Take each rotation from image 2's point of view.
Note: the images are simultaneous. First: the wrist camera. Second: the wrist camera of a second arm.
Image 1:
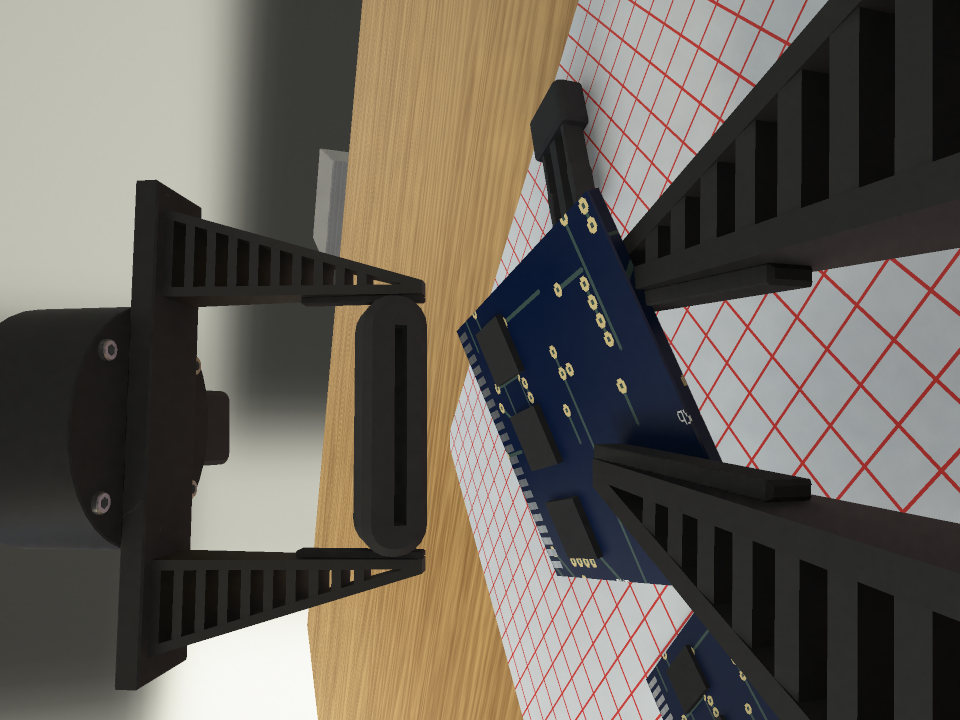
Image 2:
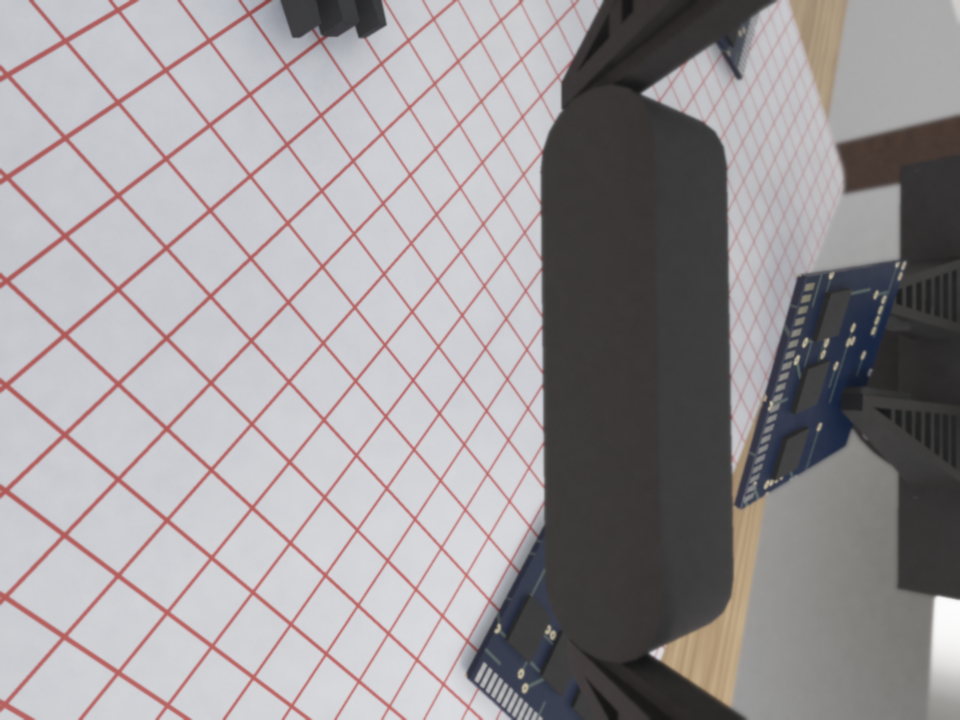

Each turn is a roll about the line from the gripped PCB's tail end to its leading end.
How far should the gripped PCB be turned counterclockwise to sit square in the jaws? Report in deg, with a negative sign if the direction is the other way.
+20

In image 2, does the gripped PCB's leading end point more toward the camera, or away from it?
Toward

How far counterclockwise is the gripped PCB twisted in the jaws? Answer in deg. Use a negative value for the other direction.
-20
